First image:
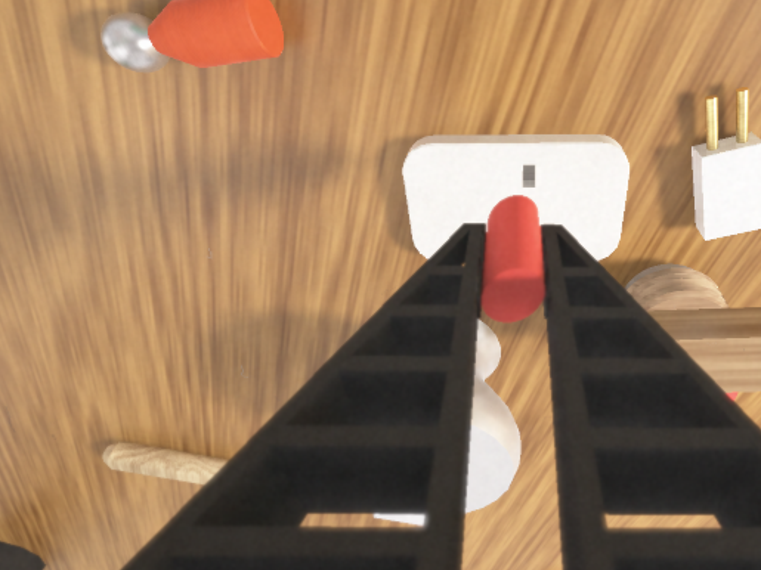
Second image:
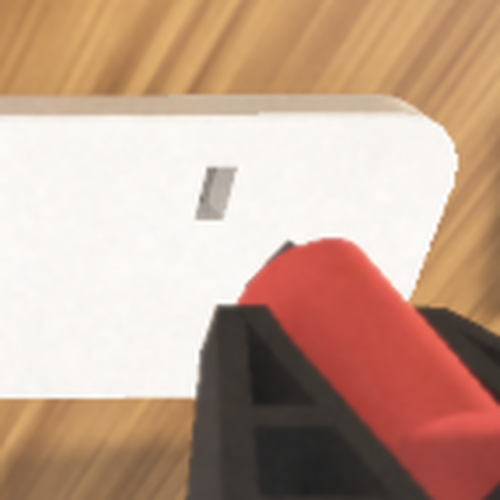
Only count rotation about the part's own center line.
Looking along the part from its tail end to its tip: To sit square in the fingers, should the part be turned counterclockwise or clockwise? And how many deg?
Counterclockwise, 26.2 degrees

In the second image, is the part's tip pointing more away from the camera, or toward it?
Away
